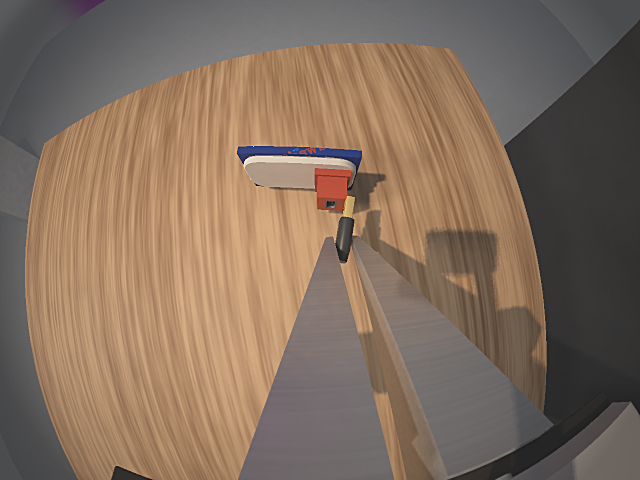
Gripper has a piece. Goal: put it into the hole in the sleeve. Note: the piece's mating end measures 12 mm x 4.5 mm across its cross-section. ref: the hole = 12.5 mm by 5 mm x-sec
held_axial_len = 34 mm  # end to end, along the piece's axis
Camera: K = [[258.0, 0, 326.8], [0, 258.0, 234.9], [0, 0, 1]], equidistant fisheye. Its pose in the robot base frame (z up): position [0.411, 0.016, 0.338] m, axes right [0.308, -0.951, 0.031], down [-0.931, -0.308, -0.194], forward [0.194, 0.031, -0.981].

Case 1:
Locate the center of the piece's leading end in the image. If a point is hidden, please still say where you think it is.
x=349, y=199
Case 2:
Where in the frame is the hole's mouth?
x=330, y=204
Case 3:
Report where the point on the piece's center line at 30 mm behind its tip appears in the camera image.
x=341, y=253
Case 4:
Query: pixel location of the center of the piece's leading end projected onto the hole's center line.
x=330, y=207
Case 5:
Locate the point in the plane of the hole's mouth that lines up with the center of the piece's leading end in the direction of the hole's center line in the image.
x=349, y=196
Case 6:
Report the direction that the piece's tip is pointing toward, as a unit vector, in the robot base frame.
[0.99, 0.15, 0.00]
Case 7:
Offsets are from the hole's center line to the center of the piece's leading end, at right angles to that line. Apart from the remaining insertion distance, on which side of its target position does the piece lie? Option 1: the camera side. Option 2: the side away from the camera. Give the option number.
1
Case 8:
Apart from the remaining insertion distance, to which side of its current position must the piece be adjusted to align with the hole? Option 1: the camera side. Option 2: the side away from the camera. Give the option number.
2
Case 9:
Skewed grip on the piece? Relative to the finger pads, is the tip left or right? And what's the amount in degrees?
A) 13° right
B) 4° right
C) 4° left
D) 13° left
A
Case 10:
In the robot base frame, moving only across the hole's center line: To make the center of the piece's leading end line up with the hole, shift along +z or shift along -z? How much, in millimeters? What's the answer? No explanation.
-z, 16 mm
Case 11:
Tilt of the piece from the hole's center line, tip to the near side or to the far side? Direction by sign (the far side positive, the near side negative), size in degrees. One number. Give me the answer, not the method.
0
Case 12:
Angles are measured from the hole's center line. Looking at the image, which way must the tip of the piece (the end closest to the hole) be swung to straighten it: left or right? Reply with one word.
left
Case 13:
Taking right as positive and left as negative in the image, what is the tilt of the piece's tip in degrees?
7°
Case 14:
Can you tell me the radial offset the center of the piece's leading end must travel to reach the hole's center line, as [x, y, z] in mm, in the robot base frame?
[-2.6, 9.6, -15.6]
